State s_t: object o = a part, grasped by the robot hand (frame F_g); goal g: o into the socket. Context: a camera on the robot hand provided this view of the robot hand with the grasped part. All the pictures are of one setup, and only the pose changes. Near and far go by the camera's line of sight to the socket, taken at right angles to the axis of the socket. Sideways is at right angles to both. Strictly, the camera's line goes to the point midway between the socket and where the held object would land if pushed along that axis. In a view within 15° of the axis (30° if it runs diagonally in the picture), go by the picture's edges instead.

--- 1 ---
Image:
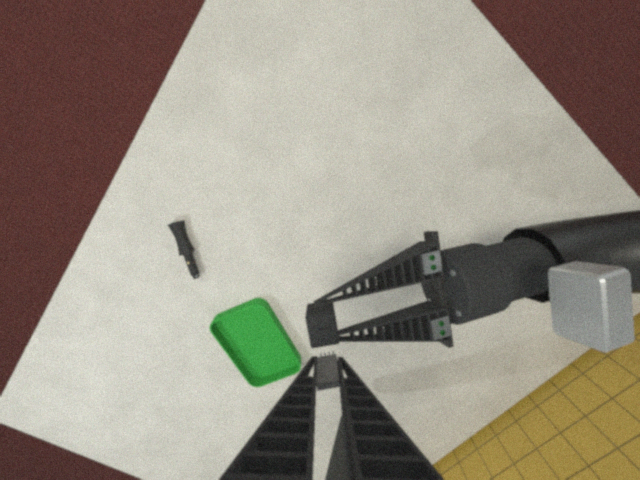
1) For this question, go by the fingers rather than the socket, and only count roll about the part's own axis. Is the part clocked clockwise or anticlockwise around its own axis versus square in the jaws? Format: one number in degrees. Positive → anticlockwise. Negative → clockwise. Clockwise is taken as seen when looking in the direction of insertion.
12

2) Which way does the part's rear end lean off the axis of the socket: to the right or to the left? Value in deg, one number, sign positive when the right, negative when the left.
0

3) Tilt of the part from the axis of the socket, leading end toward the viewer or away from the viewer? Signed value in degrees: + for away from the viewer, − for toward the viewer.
3

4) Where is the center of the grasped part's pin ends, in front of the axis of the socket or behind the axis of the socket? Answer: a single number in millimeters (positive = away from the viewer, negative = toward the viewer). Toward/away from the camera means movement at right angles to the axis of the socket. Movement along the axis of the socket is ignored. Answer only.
3.5

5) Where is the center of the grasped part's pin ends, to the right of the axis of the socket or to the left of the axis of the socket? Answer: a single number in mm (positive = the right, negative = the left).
0.5
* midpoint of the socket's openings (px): (325, 328)
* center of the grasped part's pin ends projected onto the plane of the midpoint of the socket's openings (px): (326, 333)
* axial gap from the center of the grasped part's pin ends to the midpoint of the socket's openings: 27.6 mm

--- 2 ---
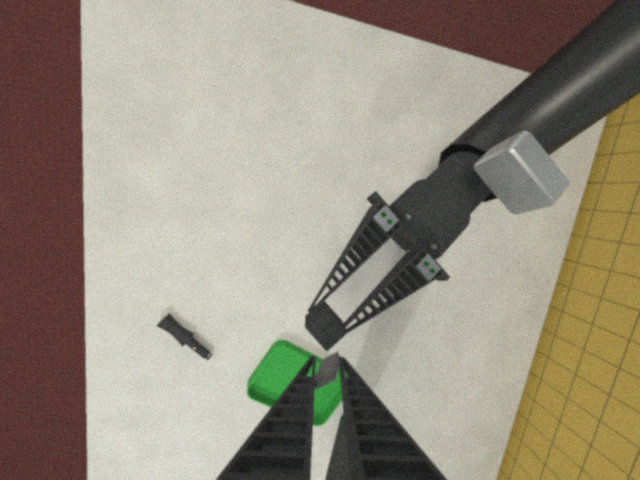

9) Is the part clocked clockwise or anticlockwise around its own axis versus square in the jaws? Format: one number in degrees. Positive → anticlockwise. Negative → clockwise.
32

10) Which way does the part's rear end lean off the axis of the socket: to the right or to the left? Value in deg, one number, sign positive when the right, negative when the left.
-11

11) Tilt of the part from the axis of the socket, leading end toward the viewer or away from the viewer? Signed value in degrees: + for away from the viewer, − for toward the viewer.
5

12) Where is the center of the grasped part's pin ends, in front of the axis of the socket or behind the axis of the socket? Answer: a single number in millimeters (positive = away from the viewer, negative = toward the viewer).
7.0
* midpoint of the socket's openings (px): (327, 326)
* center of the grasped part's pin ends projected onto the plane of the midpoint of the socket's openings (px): (328, 336)
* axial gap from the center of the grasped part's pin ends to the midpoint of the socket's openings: 30.2 mm

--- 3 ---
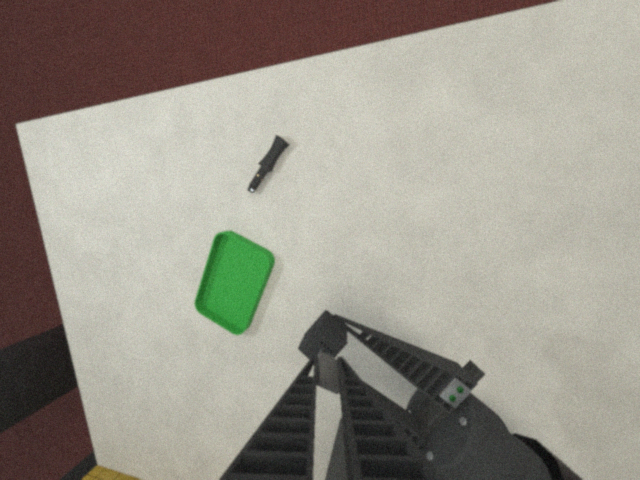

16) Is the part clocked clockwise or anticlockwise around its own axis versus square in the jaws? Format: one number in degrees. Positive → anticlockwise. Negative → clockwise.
-24

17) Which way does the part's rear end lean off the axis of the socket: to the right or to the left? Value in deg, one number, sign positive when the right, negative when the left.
7

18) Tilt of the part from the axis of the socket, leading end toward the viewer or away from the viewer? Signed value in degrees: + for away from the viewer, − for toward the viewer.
-3

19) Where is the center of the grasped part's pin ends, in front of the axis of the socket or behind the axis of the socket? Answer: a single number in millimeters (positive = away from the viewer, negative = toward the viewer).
1.8

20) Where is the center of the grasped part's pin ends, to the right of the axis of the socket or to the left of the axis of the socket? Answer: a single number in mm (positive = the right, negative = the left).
0.7
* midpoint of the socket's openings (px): (326, 347)
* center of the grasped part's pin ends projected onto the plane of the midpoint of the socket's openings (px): (327, 350)
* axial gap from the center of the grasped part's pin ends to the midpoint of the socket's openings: 2.9 mm

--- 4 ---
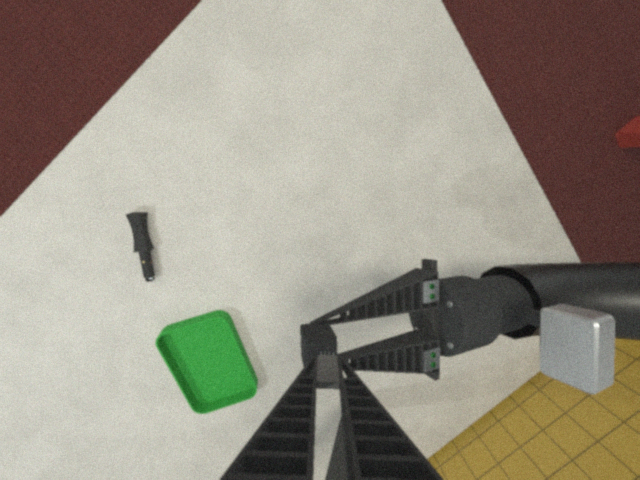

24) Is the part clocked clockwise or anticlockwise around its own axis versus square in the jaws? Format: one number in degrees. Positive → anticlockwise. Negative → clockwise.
0

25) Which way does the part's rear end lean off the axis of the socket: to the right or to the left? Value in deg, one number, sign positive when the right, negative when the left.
-10

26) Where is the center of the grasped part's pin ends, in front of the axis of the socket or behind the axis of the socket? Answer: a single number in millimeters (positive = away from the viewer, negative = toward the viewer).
-3.5

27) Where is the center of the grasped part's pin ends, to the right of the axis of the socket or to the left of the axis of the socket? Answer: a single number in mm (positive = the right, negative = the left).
1.6
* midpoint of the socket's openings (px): (325, 354)
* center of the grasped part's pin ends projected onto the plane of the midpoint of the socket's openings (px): (325, 348)
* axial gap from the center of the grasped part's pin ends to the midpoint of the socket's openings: 5.7 mm

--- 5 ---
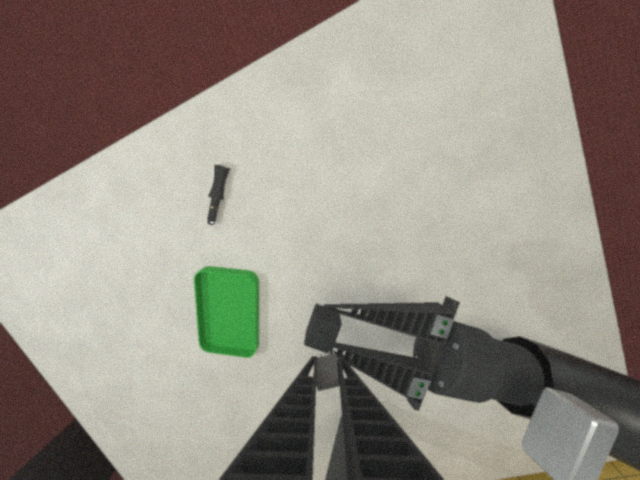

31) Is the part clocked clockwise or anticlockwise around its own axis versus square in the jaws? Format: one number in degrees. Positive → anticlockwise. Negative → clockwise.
15

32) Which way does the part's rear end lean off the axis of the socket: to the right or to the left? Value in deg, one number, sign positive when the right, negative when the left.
0

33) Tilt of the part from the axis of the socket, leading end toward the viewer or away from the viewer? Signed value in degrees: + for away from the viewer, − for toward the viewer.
0

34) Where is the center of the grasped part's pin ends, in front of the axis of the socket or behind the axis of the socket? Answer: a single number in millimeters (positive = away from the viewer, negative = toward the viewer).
0.1

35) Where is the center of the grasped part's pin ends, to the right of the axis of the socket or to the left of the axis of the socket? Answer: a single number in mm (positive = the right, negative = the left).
0.0
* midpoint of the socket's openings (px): (326, 334)
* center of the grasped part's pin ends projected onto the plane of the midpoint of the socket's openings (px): (326, 334)
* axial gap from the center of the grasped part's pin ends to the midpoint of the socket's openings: 28.4 mm

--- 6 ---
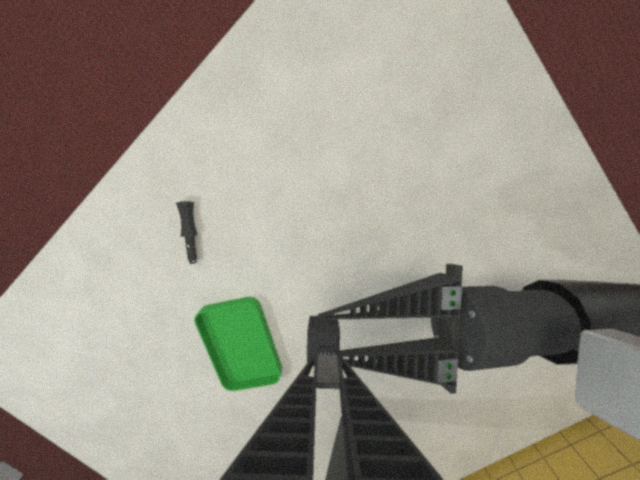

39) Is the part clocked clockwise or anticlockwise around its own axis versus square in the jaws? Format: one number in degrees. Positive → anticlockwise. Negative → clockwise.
0

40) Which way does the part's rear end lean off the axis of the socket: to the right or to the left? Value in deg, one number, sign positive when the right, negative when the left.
0

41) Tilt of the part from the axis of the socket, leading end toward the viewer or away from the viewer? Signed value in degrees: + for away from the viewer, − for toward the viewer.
0

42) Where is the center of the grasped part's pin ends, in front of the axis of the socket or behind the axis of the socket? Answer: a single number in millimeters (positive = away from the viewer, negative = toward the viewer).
0.0

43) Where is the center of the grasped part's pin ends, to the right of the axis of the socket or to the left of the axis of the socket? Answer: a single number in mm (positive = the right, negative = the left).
0.0
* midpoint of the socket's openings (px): (326, 346)
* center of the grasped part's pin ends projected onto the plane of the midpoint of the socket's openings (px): (326, 346)
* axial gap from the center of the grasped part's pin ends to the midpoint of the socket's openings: 8.2 mm

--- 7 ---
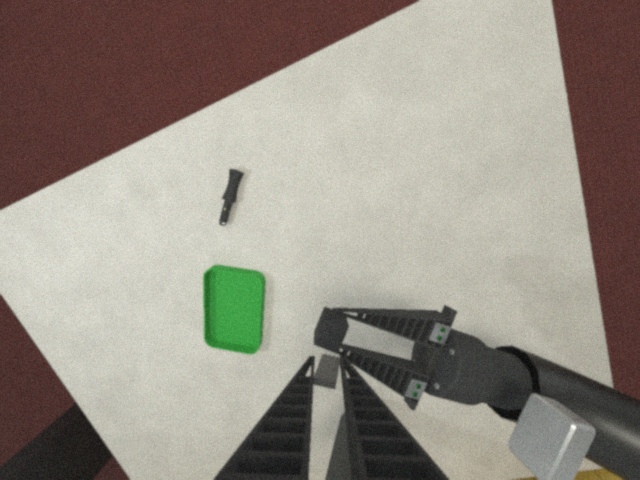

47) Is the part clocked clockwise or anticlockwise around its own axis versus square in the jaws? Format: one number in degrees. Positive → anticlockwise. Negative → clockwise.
-6

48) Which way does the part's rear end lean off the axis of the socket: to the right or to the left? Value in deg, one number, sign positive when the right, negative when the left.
-9

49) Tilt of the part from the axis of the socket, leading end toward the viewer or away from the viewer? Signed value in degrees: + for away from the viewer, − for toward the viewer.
3

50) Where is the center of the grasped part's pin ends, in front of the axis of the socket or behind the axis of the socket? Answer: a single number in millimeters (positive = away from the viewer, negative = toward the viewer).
-7.7

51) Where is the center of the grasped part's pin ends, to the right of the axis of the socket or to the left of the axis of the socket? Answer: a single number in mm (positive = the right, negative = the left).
-2.8
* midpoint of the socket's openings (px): (334, 335)
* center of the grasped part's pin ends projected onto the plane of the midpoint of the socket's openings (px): (330, 325)
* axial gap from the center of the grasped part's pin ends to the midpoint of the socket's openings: 46.0 mm
